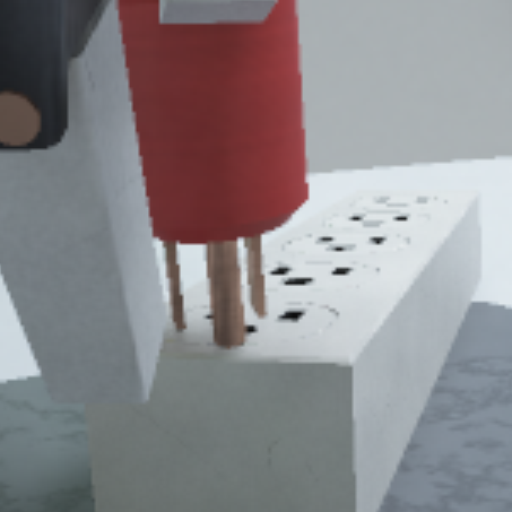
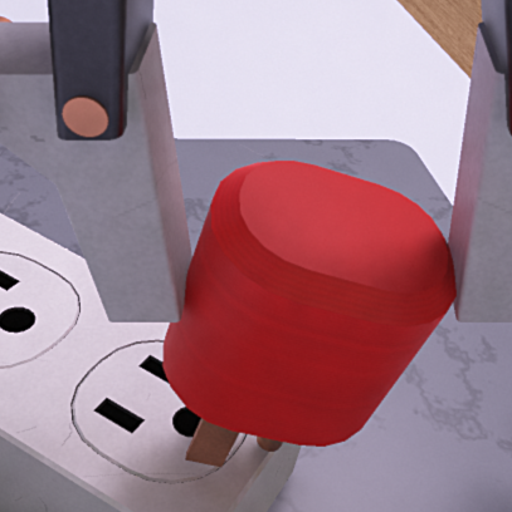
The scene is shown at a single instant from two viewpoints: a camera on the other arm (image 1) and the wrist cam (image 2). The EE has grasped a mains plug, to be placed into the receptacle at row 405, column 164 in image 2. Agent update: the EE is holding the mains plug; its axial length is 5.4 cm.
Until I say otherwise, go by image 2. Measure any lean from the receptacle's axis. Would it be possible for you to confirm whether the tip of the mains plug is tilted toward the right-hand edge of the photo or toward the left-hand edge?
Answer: It is tilted toward the left-hand edge.
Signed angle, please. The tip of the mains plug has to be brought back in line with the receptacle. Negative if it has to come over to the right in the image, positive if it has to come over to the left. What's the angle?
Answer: -8°
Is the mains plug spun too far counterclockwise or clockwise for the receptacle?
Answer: Counterclockwise
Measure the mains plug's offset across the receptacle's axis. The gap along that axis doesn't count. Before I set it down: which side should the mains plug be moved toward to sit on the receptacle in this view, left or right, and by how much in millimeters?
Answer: Left, 13 millimeters
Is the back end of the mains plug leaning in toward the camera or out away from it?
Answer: toward
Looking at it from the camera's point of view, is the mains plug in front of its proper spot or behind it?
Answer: front
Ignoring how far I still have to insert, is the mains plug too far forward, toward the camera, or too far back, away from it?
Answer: It's too far forward.
